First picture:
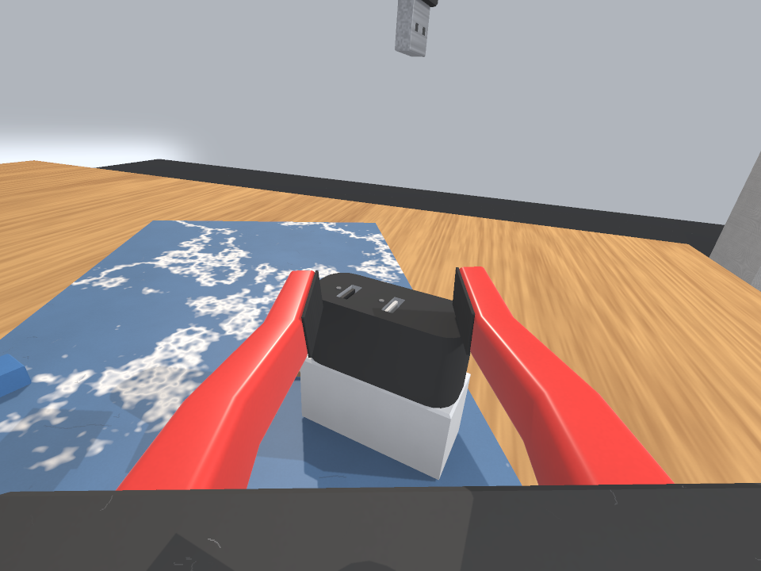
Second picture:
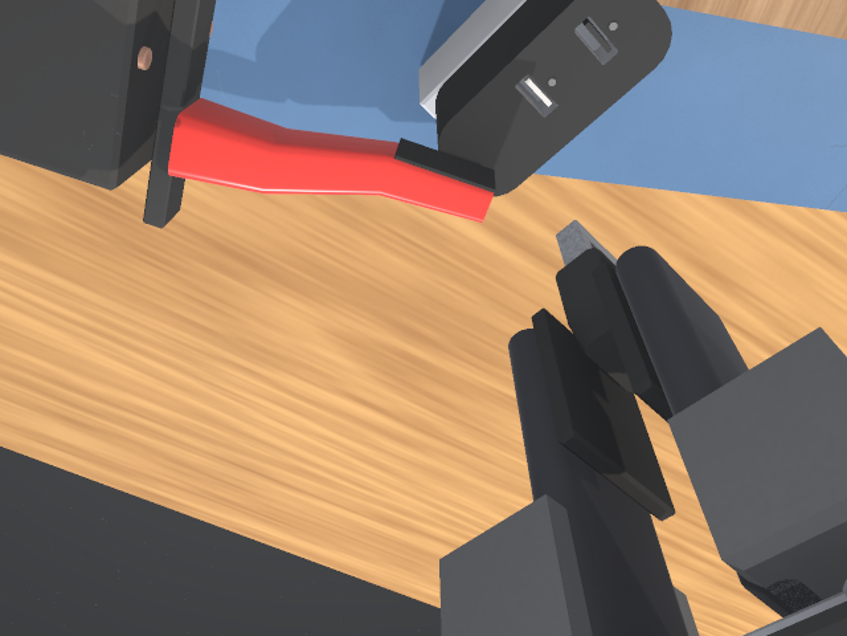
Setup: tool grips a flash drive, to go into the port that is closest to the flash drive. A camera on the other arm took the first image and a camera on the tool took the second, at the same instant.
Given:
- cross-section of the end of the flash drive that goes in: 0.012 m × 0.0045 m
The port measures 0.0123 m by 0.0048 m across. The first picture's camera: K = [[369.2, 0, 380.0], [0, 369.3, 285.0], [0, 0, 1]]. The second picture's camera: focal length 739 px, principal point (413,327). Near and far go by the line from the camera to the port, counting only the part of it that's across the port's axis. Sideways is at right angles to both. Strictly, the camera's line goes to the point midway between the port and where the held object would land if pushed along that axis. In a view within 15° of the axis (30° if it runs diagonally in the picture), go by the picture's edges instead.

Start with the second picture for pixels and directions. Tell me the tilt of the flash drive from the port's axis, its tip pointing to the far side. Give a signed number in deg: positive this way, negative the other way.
0.0
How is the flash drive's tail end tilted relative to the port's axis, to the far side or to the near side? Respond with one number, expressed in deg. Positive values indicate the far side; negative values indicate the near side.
0.0
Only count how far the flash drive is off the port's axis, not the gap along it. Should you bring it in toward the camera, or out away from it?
Out away from it
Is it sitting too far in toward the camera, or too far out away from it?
Too far in toward the camera
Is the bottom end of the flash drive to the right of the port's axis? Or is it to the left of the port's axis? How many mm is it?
left, 1.1 mm
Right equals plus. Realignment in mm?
1.1 mm
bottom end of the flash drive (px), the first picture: (410,53)
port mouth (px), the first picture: (393,304)
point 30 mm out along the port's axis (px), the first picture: (400,229)
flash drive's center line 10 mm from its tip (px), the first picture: (414,10)
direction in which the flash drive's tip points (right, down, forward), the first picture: [-0.06, 0.90, 0.44]
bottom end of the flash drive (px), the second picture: (586,247)
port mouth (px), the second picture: (536,96)
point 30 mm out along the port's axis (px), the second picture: (553,142)
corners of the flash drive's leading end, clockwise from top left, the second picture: (554,234), (575,218), (618,260), (597,275)
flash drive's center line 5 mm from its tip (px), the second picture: (592,263)
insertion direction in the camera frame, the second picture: [0.00, -0.60, 0.80]
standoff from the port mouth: 81.5 mm
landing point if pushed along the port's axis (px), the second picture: (528,85)
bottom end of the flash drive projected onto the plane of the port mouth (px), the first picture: (388,308)
